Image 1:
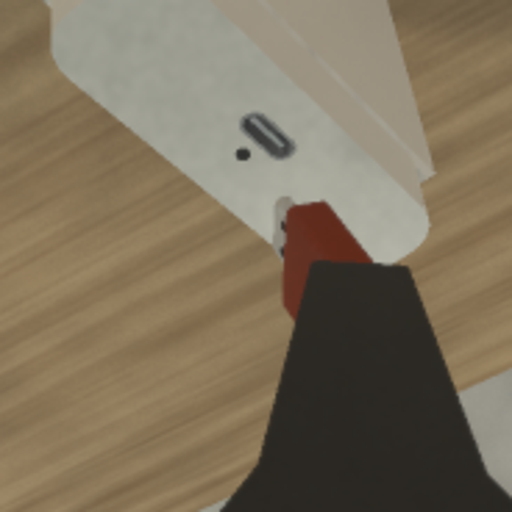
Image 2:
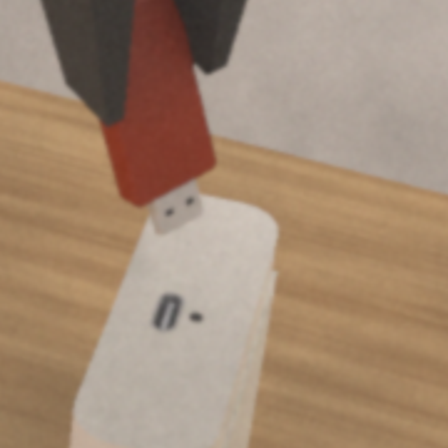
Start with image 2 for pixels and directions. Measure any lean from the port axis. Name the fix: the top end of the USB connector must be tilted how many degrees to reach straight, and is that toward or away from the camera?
3 degrees toward the camera

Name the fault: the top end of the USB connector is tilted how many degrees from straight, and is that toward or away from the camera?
3 degrees away from the camera

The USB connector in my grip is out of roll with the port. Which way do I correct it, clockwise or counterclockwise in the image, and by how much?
Counterclockwise, by 43°.

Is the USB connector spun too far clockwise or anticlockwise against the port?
clockwise

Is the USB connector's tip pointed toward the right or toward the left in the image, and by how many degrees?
Toward the right, 19°

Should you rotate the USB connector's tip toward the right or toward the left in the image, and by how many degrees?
Toward the left, 19°
